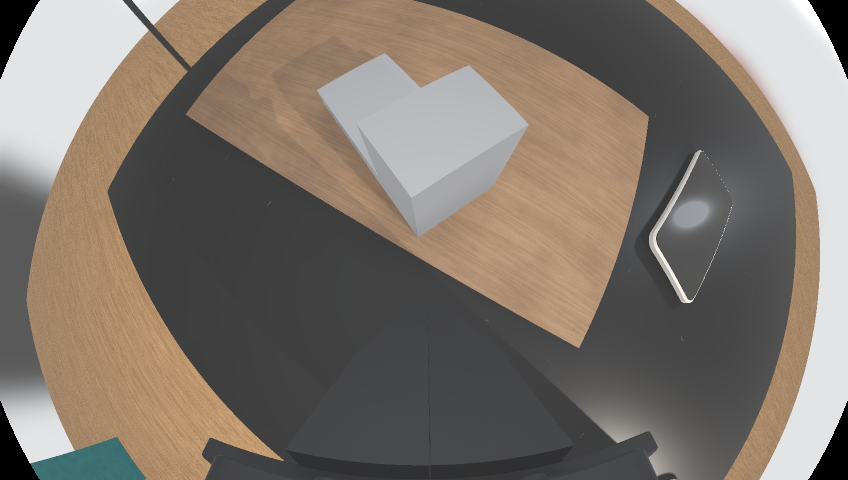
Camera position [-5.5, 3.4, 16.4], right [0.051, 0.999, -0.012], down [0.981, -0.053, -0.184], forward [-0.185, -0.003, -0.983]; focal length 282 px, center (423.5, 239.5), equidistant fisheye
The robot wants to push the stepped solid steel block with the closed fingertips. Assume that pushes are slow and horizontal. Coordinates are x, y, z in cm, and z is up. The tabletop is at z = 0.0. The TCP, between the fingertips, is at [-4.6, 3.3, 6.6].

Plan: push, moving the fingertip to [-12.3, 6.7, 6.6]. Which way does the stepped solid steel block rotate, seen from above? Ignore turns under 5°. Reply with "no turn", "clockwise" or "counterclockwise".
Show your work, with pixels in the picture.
The push goes from [427, 317] to [498, 119].
In the picture, it goes mostly up.
The center of mass is at [416, 140]. Projected to the push's height, it's at [413, 94].
The push's line passes right of the center of mass.
Pushing up, right of the center of mass, turns it counterclockwise.
Answer: counterclockwise
